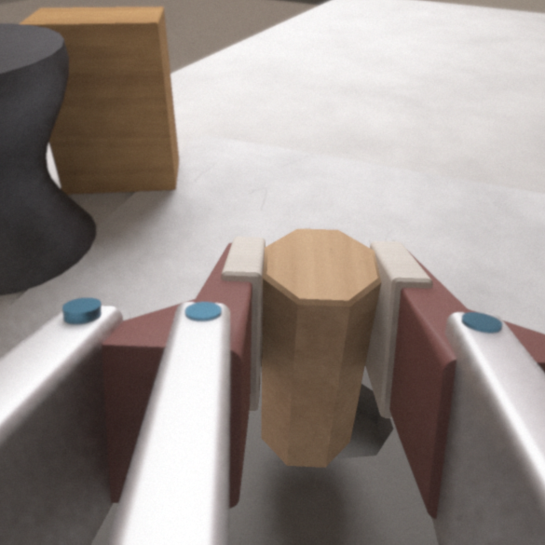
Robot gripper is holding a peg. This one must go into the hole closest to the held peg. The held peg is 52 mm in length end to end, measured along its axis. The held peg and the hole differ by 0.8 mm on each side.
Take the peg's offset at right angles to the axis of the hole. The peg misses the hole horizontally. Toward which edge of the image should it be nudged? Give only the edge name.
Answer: right
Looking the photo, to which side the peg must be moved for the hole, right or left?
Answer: Right
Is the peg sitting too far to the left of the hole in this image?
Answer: Yes
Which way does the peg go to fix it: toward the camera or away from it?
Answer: Away from the camera, 11 mm.
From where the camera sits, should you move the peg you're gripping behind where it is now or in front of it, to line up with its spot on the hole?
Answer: Behind
